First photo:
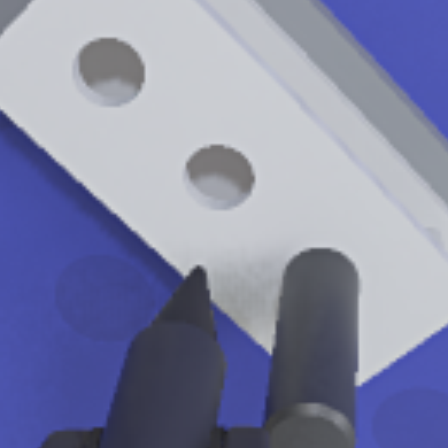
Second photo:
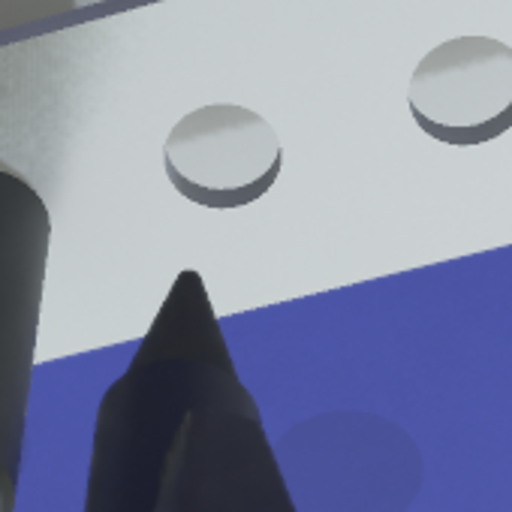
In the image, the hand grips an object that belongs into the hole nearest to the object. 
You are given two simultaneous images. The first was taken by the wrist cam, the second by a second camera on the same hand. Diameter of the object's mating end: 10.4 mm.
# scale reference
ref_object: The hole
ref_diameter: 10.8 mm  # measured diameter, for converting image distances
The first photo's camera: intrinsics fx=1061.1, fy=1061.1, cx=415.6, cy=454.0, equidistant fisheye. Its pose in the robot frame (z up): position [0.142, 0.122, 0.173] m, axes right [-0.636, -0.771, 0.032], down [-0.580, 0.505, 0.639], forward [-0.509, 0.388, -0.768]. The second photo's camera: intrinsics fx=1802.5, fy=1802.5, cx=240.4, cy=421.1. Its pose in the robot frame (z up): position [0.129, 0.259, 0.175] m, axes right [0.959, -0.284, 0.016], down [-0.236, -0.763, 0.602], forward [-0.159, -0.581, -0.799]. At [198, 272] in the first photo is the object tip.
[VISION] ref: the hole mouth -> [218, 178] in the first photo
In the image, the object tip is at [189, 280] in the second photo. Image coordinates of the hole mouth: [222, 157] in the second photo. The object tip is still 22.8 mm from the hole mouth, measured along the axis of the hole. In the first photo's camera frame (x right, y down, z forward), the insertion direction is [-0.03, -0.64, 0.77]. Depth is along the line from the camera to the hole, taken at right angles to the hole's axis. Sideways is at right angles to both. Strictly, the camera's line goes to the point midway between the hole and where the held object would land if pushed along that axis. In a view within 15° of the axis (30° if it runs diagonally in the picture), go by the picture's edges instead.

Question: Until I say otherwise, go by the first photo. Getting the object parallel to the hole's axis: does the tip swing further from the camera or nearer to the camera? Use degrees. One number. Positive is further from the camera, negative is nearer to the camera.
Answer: 1.9

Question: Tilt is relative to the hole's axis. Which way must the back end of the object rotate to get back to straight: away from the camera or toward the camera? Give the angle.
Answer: Toward the camera, 1.9°

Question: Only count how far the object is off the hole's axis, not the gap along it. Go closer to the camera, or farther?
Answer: Closer.

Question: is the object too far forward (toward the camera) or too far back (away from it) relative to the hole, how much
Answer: too far back, 3 mm

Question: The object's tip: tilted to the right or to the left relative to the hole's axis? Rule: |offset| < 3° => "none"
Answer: none
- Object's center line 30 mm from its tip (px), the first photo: [163, 417]
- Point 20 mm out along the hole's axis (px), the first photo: [199, 241]
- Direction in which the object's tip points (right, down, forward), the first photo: [-0.03, -0.66, 0.75]
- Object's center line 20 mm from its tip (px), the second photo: [178, 426]
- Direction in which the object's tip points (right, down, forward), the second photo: [0.01, -0.59, 0.81]
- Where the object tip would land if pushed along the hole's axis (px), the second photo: [191, 145]
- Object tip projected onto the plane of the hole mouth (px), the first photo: [220, 197]
